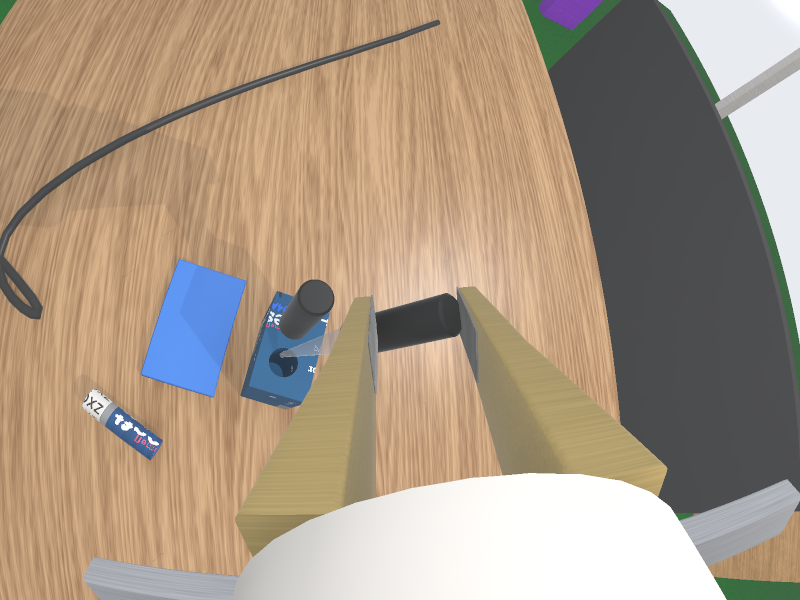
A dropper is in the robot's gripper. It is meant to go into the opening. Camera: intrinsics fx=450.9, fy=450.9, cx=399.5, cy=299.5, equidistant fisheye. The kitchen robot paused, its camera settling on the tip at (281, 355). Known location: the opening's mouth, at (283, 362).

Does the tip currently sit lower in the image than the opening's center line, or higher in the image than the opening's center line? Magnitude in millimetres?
higher, 2.9 mm
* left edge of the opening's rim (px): (268, 361)
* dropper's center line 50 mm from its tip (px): (357, 337)
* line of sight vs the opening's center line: 13 degrees
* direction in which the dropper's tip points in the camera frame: [-0.79, 0.22, 0.58]
